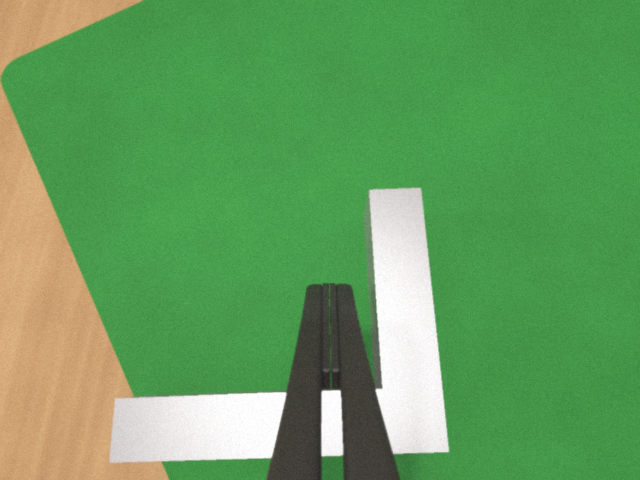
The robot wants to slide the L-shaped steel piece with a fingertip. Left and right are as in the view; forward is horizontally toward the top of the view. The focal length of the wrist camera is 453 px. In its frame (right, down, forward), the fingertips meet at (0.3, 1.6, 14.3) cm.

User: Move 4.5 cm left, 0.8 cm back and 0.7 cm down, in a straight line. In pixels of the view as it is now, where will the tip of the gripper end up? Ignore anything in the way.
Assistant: (193, 318)

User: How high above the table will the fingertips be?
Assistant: 1.1 cm

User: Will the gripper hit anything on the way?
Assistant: No.

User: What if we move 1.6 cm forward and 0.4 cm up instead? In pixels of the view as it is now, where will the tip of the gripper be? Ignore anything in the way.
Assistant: (328, 239)

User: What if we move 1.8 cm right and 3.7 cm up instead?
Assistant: (403, 261)
